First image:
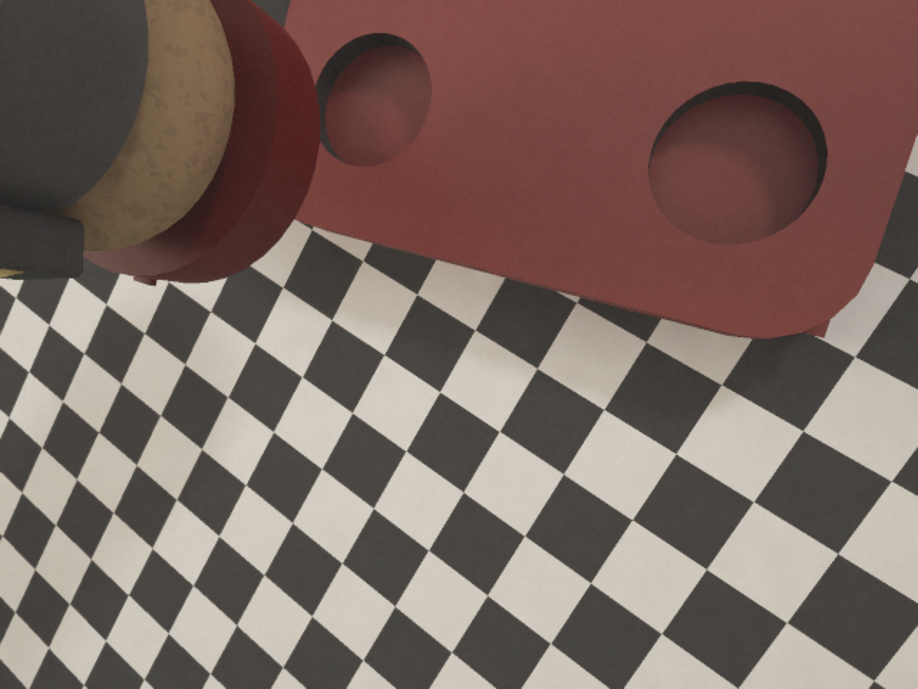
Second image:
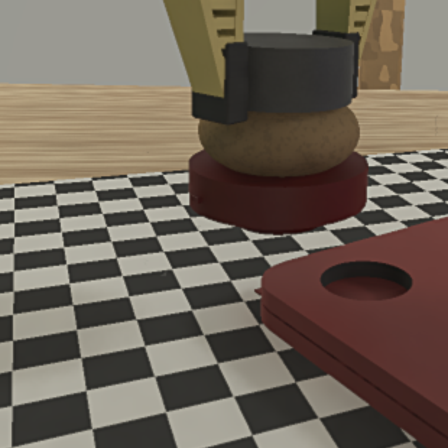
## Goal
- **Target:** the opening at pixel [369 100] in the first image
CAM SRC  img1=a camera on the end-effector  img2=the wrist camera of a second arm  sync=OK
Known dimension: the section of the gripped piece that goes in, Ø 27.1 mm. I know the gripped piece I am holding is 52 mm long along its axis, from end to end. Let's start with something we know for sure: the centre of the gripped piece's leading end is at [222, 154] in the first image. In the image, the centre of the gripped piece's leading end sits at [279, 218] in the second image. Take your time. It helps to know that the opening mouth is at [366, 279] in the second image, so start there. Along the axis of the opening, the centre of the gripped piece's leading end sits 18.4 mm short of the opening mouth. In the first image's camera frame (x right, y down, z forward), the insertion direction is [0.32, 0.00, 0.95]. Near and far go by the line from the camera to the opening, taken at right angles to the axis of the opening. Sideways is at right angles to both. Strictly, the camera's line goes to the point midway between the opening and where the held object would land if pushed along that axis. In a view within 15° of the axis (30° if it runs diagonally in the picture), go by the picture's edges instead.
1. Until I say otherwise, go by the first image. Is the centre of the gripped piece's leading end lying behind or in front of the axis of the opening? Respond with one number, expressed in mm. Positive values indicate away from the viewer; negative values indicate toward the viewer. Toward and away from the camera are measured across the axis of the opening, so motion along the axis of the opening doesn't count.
+10
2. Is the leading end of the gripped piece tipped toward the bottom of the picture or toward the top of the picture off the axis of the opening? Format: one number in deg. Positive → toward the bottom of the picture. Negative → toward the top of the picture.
0
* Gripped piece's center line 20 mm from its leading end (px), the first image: [132, 114]
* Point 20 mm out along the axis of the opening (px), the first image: [316, 53]
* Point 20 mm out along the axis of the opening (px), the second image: [369, 216]
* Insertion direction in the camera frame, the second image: [-0.05, 0.97, 0.24]
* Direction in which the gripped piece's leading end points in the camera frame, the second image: [-0.05, 0.97, 0.24]
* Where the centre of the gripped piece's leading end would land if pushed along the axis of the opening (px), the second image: [278, 277]
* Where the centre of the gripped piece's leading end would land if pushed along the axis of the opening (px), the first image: [281, 180]
